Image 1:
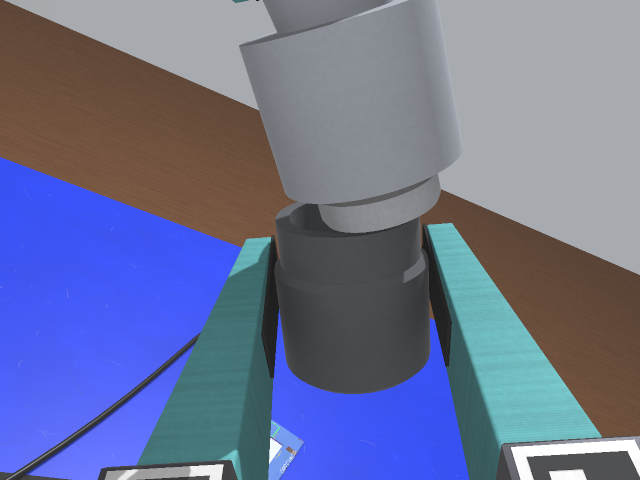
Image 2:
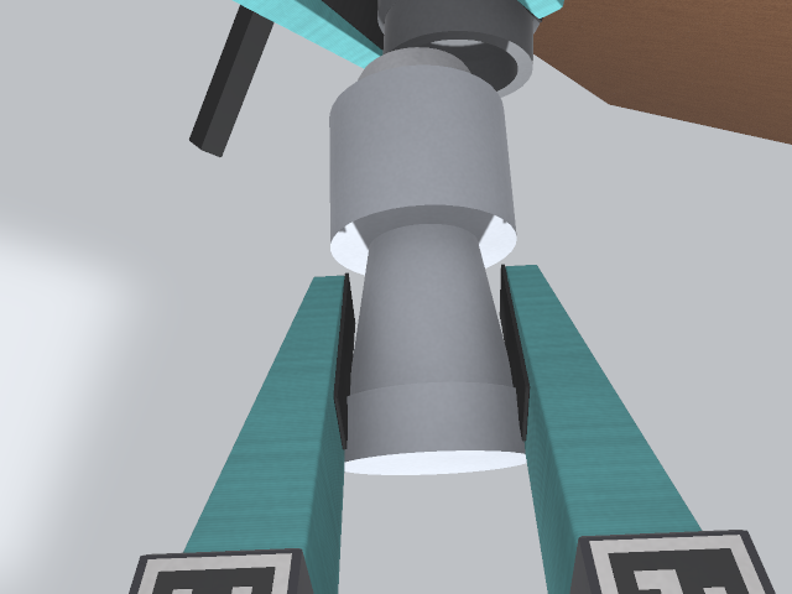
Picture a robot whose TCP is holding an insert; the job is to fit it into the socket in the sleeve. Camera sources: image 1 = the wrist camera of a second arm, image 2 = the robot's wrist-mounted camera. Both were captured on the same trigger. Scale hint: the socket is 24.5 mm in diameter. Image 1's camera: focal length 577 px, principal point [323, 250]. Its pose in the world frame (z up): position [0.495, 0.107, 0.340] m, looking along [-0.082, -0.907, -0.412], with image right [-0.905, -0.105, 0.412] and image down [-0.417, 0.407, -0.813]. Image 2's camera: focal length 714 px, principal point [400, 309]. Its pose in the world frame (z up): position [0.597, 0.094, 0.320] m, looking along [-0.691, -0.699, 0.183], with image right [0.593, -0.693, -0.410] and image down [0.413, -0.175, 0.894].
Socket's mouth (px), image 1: [346, 212]
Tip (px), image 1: [381, 206]
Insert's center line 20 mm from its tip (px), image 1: [357, 108]
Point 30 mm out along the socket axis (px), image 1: [335, 62]
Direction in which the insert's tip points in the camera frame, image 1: [0.26, 0.88, 0.40]
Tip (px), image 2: [414, 84]
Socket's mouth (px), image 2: [457, 71]
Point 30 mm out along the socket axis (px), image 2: [453, 214]
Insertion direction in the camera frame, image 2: [0.04, -0.99, 0.16]
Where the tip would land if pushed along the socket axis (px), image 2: [414, 74]
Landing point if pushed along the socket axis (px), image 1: [381, 217]

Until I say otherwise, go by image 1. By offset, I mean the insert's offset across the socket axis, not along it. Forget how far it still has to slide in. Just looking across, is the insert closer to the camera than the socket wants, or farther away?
closer

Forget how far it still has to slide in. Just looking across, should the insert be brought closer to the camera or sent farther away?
farther away

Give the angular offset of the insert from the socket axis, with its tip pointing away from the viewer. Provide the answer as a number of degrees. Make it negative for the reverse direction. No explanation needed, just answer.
3

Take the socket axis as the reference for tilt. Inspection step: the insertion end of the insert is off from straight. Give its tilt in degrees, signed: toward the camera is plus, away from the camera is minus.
-3°

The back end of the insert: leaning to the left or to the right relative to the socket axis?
Left

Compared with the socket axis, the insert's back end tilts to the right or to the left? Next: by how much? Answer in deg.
10 degrees left

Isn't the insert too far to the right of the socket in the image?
Yes

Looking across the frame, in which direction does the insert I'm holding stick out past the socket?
To the right.

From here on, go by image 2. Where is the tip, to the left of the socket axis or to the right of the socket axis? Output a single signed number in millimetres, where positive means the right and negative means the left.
-9

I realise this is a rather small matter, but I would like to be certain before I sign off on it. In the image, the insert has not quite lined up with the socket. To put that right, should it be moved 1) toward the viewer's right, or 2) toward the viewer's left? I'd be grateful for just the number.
1

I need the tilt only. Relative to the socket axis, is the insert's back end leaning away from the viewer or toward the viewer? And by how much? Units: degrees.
10 degrees toward

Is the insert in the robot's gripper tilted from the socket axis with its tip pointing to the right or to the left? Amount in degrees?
5 degrees left
